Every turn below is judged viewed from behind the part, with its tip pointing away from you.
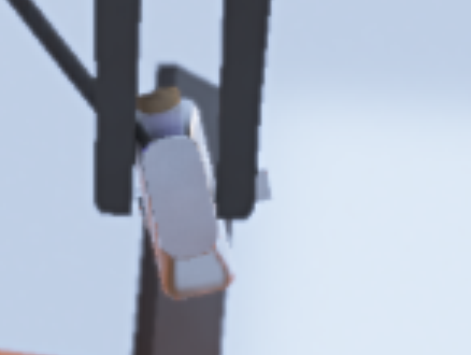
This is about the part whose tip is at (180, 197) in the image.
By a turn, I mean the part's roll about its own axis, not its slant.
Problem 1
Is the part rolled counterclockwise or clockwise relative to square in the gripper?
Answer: clockwise
